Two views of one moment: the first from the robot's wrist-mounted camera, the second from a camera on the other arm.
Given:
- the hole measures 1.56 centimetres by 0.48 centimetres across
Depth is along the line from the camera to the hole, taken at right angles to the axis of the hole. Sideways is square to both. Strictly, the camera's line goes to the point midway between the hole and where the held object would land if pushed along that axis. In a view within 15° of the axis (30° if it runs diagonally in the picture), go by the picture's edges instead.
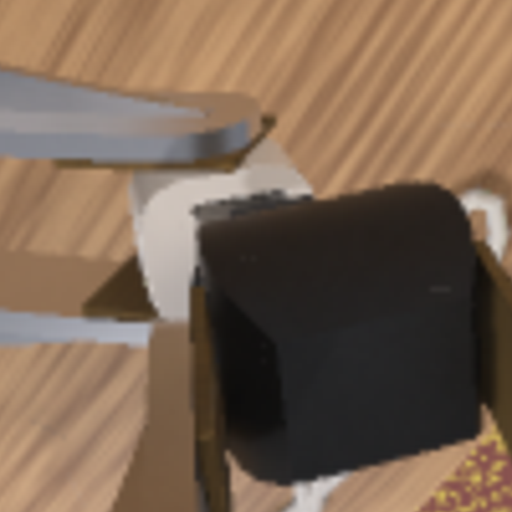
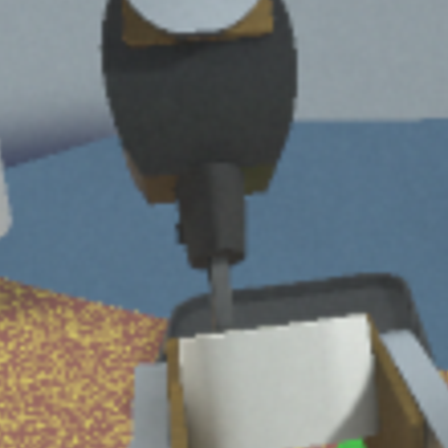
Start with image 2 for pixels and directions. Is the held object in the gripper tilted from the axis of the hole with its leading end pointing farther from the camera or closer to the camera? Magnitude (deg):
0 degrees

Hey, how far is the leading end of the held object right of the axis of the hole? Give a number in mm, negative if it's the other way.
-0.1

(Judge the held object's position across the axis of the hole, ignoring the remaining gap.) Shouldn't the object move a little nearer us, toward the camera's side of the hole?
Yes

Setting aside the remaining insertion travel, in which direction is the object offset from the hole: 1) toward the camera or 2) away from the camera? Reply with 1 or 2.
2
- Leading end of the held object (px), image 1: [271, 209]
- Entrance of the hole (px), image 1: [241, 211]
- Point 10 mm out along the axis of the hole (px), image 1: [253, 234]
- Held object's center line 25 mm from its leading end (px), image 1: [309, 273]
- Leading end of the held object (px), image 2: [224, 329]
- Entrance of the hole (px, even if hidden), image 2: [225, 337]
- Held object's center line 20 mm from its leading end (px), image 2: [211, 209]
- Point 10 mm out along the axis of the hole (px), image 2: [218, 275]
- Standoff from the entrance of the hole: 1.5 mm
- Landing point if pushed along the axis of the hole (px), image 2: [225, 339]
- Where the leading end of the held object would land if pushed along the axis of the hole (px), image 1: [269, 206]

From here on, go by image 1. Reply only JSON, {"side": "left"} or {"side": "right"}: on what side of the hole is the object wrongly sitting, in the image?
{"side": "right"}

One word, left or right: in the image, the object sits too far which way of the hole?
right
